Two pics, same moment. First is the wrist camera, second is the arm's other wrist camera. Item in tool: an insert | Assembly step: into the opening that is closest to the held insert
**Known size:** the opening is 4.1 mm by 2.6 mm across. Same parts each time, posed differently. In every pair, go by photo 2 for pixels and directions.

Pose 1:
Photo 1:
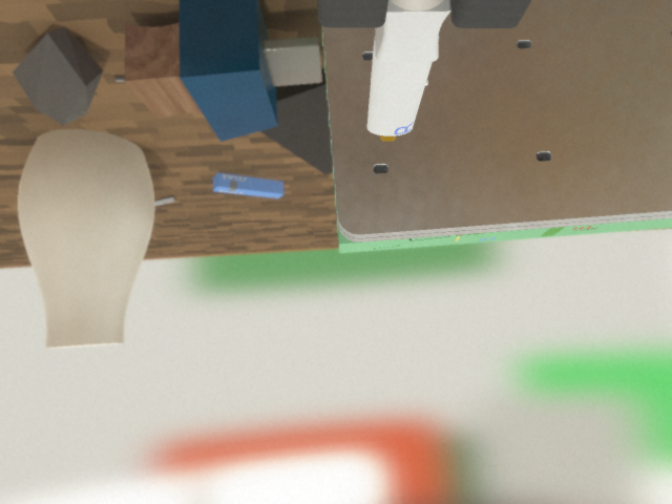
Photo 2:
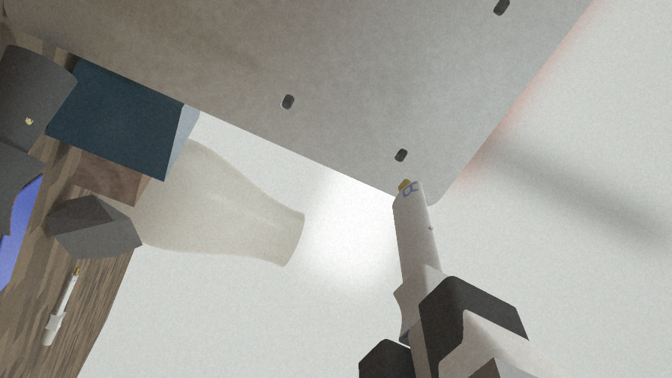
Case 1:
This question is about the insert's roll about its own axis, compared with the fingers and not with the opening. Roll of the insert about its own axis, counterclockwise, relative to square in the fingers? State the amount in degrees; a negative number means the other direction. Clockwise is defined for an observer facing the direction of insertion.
0
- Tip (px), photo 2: (404, 184)
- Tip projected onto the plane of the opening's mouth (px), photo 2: (397, 152)
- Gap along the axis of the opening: 16.7 mm

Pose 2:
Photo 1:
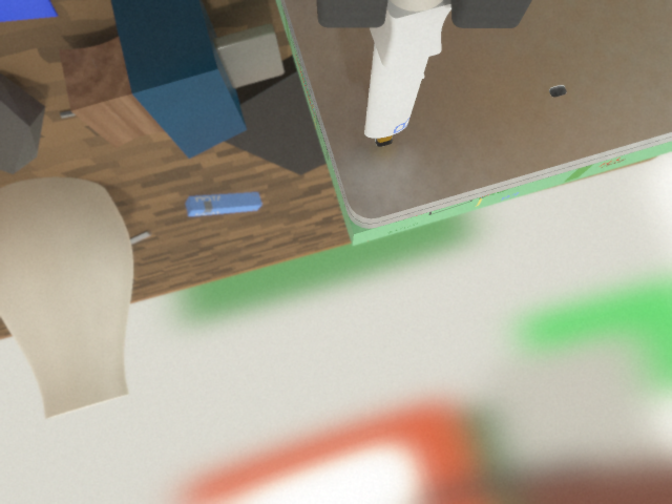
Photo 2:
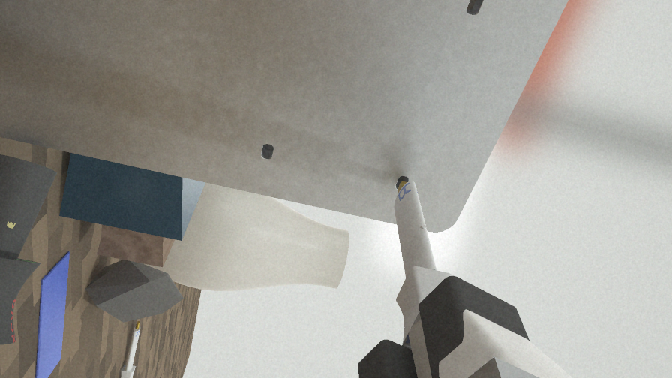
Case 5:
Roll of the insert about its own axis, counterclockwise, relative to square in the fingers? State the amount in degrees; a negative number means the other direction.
17
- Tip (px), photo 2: (402, 187)
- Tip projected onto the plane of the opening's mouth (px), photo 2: (401, 183)
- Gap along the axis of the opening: 1.6 mm

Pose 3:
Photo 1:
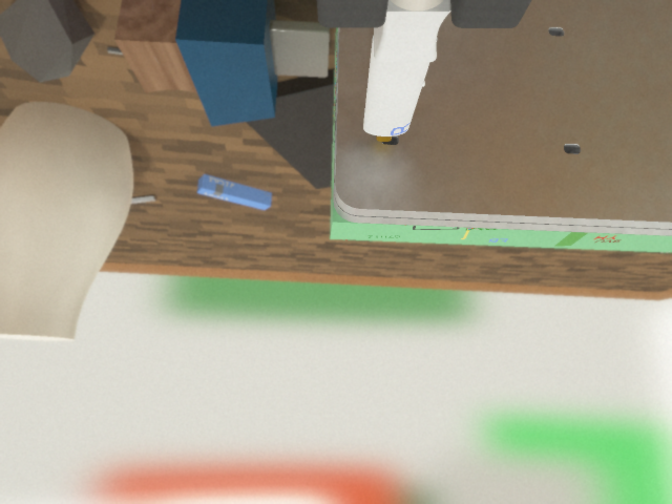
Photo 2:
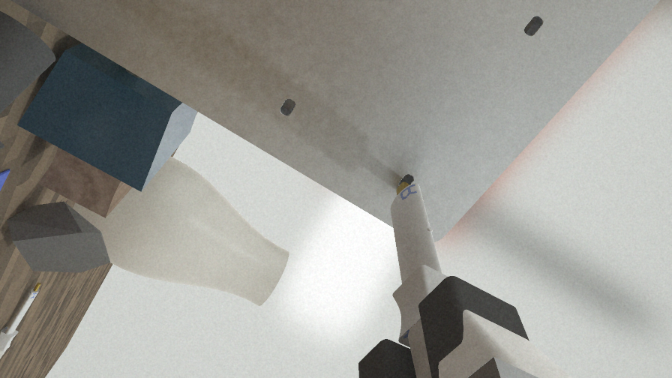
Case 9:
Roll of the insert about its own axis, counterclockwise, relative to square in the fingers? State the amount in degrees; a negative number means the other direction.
0
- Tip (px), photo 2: (402, 187)
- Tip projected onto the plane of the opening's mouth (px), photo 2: (402, 186)
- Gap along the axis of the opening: 0.6 mm

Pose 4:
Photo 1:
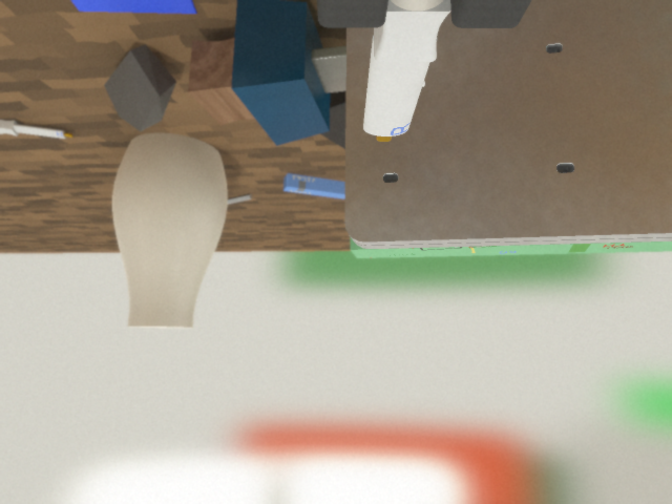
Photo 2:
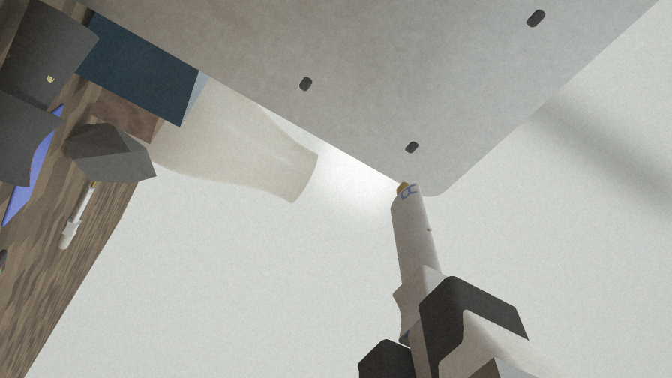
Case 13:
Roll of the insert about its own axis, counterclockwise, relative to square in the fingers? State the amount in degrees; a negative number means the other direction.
0
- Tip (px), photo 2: (402, 187)
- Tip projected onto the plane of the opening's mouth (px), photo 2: (402, 142)
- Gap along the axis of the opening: 19.0 mm

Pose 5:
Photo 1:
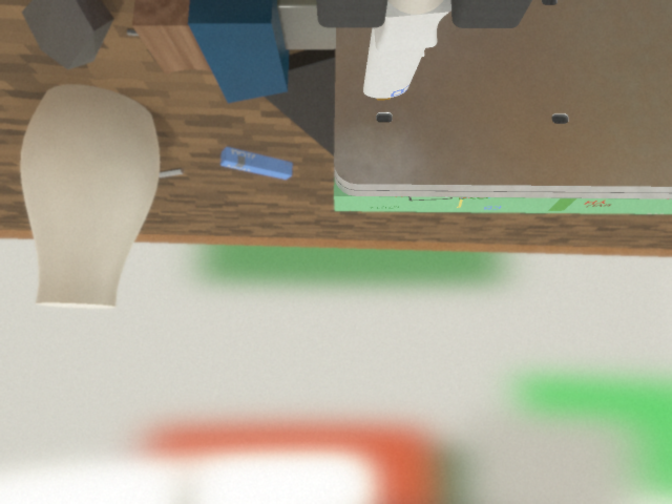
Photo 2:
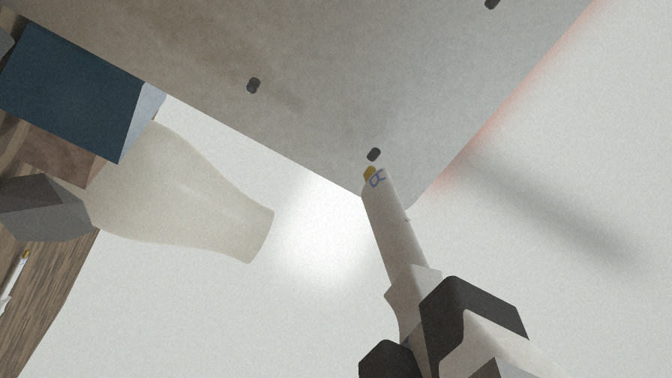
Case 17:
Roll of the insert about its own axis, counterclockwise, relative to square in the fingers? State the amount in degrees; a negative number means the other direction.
5
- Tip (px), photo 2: (368, 171)
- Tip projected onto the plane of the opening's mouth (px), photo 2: (367, 155)
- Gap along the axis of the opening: 8.2 mm

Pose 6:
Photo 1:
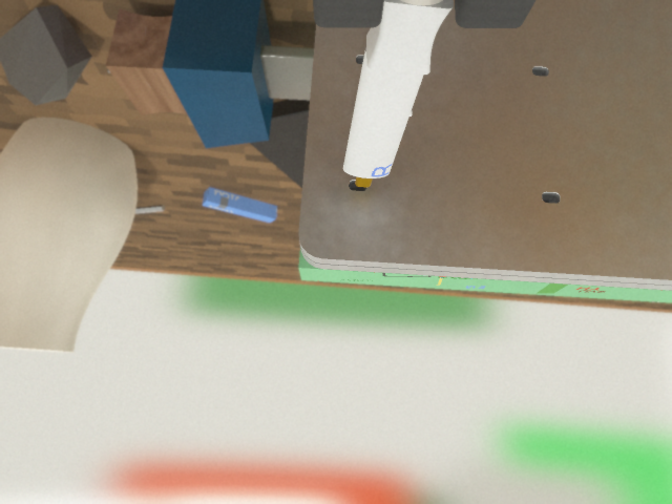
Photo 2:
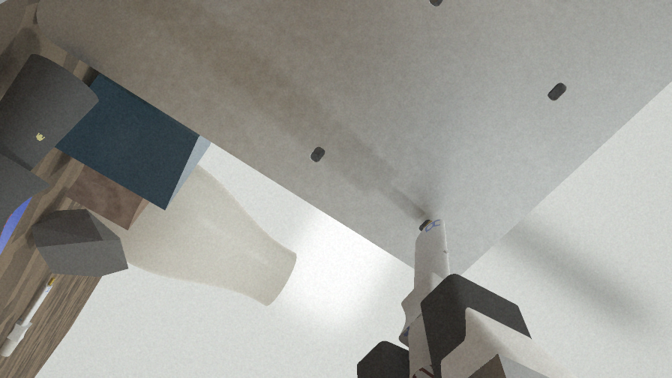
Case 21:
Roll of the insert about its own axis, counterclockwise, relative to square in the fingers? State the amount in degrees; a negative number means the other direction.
0
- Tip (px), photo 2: (429, 226)
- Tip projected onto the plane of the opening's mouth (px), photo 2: (428, 223)
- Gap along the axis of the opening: 1.3 mm
